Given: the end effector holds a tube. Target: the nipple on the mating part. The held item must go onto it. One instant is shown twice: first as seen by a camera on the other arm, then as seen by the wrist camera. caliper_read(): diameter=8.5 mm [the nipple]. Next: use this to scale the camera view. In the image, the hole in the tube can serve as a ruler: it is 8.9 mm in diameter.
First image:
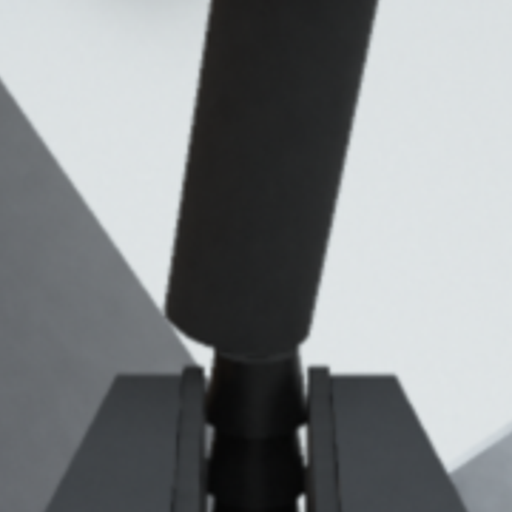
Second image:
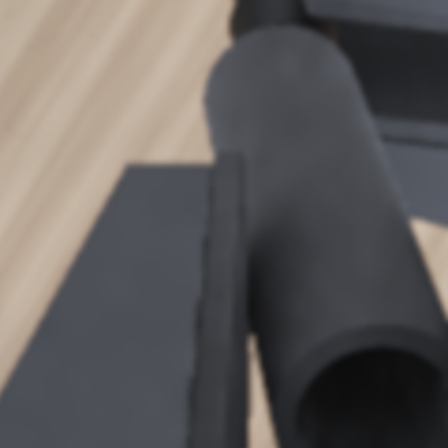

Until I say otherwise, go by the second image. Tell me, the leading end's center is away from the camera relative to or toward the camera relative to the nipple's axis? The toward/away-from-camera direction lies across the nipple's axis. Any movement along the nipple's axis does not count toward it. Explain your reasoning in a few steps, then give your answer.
The second image: leading end at [279, 98], nipple at [281, 64]
The first image: leading end at [236, 321], nipple at [257, 346]
Let g be the gap along the axis, d the offset away from the second image's camera, and s the offset to the right in the second image
s ≈ 0.0 mm
In the second image it looks 2.5 mm out along the axis: 0.48 g + 0.88 d = 2.5
In the first image it looks 2.0 mm out along the axis: 0.93 g - 0.06 d - 0.37 s = 2.0
Solving: g = 2.3 mm, d = 1.6 mm
Answer: away

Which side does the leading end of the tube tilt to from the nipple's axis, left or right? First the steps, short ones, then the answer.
Leading end at [279, 98]
30 mm back along its center line: [333, 277]
If it were straight, that would be at [268, 334]
The difference has a component of 61.9 px right
At about 16.14 px/mm, that's 61.9 / 16.14 = 3.8 mm
Its tail end leans asin(3.8 / 30) = 7° that way, so its leading end points left
Answer: left

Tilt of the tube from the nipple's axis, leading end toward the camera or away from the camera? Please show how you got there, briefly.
If it were straight, the tube would be seen about 29° from end-on
It's seen about 22° from end-on
Its tail end leans 29 - 22 = 7° toward the camera, so its leading end points away from the camera
Answer: away
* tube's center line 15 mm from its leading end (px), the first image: [269, 137]
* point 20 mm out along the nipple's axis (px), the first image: [259, 89]
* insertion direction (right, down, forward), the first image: [-0.01, 0.90, 0.44]
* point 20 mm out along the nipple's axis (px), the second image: [274, 208]
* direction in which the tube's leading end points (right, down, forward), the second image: [-0.16, -0.46, 0.87]
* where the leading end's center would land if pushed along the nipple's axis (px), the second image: [280, 83]
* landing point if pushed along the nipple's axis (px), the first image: [236, 347]

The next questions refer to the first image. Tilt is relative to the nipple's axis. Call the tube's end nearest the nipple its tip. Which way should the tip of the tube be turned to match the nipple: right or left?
Right
